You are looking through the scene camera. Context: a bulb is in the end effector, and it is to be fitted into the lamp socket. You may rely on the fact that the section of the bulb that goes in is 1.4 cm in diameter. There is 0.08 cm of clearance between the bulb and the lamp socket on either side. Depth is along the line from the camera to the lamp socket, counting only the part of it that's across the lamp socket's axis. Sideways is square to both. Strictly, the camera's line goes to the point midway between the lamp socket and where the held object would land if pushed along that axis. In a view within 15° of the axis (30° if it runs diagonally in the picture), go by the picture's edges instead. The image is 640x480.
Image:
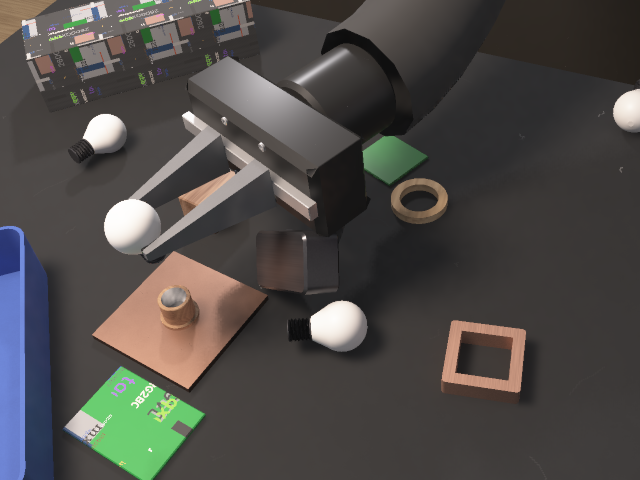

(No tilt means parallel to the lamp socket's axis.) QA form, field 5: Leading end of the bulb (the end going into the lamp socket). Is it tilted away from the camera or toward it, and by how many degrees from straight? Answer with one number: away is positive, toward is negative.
10°
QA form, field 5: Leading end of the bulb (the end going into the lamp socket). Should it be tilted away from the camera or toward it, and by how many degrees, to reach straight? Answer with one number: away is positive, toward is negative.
-10°
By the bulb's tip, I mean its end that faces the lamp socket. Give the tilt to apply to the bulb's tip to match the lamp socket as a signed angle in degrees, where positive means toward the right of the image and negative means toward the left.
-11°
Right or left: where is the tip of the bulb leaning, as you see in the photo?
right
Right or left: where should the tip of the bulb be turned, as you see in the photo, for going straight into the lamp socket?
left
